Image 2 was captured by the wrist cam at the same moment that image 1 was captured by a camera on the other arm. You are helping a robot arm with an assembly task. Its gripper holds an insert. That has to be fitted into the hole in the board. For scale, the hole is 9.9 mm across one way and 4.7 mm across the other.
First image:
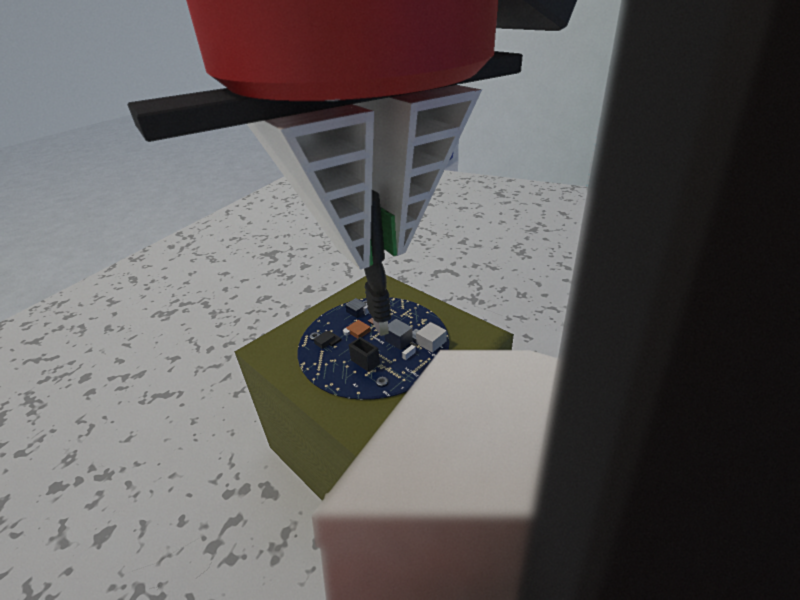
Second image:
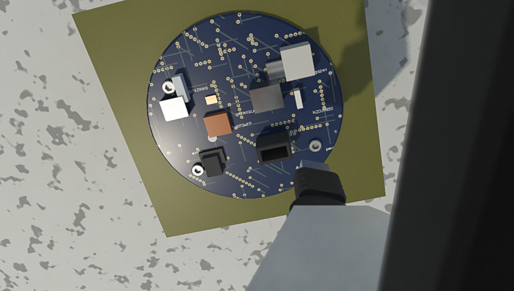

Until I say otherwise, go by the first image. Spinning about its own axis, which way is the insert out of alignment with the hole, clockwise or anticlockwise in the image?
It's out clockwise.

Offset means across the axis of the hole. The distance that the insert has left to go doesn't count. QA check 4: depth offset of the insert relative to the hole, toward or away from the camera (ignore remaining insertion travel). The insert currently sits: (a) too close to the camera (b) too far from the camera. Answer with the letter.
a

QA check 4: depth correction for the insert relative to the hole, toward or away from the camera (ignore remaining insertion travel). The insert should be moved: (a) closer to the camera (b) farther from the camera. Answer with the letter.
b

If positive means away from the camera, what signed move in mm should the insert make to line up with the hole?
+9 mm

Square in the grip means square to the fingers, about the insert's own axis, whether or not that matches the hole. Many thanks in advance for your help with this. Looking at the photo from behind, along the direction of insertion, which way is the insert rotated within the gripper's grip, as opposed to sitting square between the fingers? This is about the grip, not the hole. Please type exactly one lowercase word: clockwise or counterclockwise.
clockwise

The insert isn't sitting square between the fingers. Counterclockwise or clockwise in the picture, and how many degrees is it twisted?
Clockwise, 11°

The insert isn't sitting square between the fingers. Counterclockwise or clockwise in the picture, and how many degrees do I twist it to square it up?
Counterclockwise, 11°

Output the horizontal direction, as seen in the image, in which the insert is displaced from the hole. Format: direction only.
right

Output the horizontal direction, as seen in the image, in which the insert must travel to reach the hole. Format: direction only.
left

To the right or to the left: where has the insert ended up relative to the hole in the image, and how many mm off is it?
To the right, 9 mm
